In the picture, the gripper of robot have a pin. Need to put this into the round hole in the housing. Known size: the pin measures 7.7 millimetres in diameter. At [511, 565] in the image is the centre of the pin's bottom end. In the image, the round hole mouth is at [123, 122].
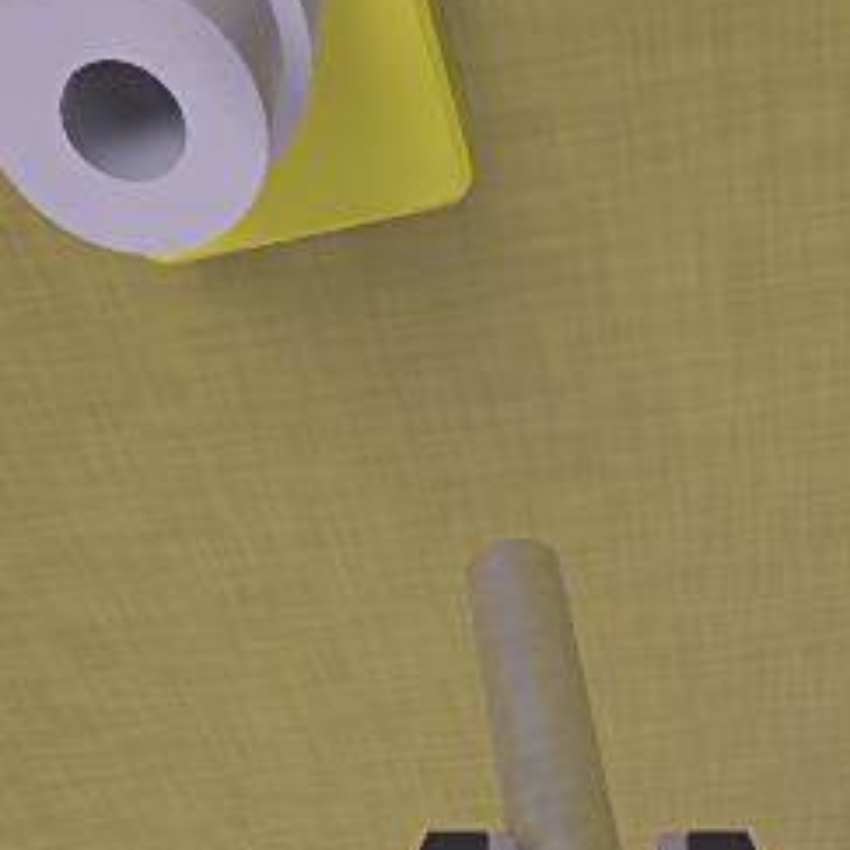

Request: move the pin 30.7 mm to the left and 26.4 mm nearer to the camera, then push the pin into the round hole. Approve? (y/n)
No. Swing the pin's tail end 8 degrees to the left and 2 degrees nearer to the camera, pivoting on its tip. Then make that move, and slide it straight in.
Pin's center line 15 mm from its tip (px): [538, 707]
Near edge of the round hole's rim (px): [122, 60]
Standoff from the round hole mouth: 6.9 mm
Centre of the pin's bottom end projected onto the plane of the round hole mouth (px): [510, 509]
